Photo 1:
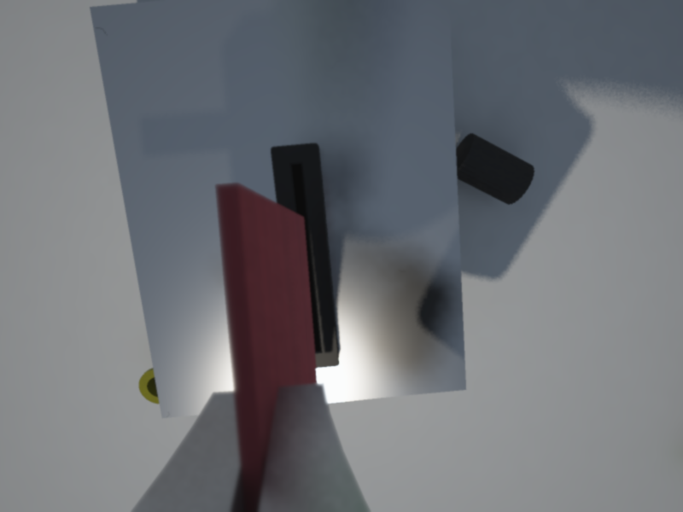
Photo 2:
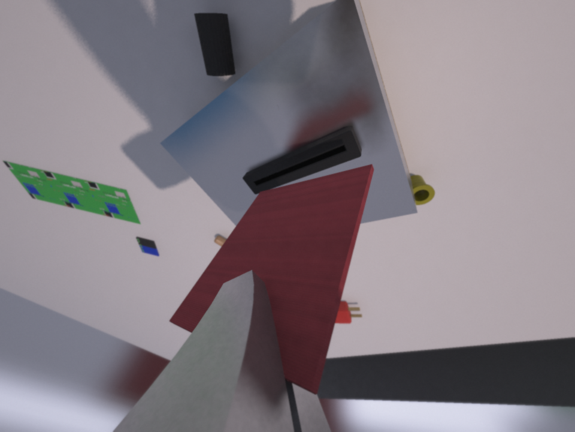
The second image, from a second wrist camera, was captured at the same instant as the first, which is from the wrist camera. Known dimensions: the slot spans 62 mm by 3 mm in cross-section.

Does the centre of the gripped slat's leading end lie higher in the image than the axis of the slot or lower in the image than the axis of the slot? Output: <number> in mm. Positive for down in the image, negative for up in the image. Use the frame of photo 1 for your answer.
14.5

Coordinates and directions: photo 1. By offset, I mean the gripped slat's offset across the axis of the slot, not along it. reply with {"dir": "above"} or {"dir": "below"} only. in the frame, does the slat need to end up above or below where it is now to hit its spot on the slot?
{"dir": "above"}

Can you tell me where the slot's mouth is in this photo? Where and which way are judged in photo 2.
(293, 168)

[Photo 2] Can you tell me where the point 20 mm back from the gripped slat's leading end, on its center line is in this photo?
(290, 212)

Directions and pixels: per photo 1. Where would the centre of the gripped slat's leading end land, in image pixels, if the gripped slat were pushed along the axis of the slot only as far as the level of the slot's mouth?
(312, 305)

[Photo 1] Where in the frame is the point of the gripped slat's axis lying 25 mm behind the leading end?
(297, 349)

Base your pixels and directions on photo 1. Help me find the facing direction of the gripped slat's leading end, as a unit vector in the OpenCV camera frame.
[0.01, -0.03, 1.00]

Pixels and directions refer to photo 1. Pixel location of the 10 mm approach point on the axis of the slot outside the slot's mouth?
(304, 268)

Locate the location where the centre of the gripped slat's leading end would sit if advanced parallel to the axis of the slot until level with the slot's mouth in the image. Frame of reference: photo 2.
(315, 159)

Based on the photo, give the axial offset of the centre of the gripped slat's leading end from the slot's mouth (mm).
22.1

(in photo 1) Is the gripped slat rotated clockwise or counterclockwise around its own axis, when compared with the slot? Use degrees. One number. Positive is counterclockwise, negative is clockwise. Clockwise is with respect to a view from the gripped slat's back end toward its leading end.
-0.6

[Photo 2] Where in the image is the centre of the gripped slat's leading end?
(306, 182)

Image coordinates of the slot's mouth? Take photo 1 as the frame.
(306, 261)

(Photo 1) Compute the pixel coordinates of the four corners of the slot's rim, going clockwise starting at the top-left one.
(291, 164), (300, 163), (320, 351), (311, 352)

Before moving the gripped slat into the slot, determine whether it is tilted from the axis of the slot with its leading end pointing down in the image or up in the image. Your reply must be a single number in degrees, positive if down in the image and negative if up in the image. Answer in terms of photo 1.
8.2

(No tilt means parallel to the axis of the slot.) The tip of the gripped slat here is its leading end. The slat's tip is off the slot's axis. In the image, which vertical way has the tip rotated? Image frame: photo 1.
Down

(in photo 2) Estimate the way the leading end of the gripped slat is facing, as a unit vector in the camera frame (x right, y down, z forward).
[0.39, -0.71, 0.58]

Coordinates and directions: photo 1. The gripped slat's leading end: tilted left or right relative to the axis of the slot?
Right

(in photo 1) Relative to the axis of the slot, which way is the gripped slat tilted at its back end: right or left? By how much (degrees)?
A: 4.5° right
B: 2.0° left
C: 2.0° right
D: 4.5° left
B

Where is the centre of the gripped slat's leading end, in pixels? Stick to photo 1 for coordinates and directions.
(308, 327)

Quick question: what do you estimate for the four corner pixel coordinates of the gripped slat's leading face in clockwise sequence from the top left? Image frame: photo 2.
(260, 191), (371, 163), (373, 169), (263, 195)

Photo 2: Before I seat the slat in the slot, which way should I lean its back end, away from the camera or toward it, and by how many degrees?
Toward the camera, by 7.2 degrees.
